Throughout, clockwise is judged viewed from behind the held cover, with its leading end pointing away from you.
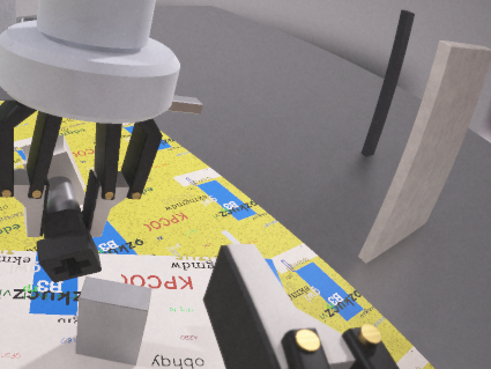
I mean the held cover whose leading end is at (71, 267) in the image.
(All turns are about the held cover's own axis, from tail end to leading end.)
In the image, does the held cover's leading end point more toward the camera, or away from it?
Toward

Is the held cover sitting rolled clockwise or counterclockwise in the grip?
Clockwise
